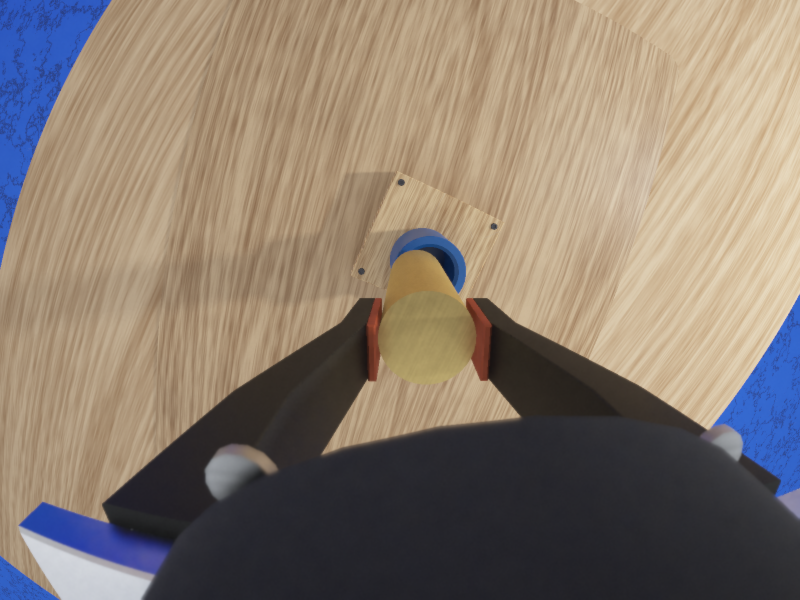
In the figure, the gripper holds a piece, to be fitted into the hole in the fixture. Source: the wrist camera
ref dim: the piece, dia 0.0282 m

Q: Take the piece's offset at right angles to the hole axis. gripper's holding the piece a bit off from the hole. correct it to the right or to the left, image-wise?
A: to the right

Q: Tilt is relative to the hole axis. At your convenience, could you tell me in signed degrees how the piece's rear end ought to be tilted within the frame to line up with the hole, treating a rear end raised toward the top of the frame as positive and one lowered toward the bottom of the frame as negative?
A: -4°

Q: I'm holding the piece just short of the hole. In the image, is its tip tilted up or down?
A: Down

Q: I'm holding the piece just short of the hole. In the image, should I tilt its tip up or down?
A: Up

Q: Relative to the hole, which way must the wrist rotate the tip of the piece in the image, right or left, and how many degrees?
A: Left, 4 degrees

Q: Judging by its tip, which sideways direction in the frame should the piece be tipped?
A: Left
